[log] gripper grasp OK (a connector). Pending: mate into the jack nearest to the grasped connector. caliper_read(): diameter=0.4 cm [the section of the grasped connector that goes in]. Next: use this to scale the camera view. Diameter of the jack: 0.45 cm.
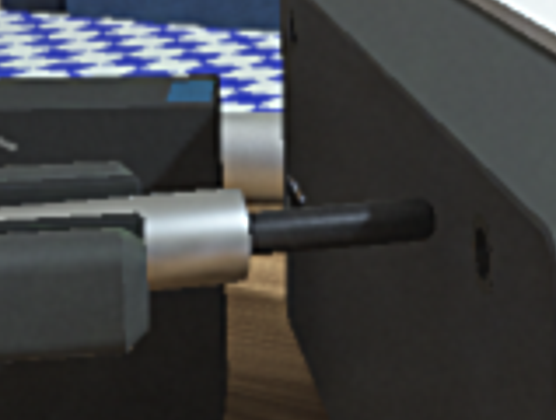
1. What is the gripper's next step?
Tilt the connector's rear end 3.7° to the far side, pivoting on its tip. Move the connector 3 mm toward the bottom of the picture and 16 mm to the near side. Then guide it straight in.

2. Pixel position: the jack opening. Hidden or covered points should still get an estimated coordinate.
(482, 254)

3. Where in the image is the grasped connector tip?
(430, 218)

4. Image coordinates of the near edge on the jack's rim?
(489, 254)

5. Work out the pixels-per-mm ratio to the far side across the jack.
3.1

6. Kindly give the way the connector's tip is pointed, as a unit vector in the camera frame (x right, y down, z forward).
[0.98, -0.05, 0.21]

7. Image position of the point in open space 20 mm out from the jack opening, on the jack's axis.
(242, 271)

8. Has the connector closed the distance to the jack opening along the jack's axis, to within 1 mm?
yes

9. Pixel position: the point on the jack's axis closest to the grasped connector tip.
(479, 254)

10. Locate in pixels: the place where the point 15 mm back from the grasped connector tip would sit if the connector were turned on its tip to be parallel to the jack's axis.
(271, 228)

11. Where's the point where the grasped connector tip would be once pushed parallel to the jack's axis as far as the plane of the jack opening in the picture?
(433, 218)
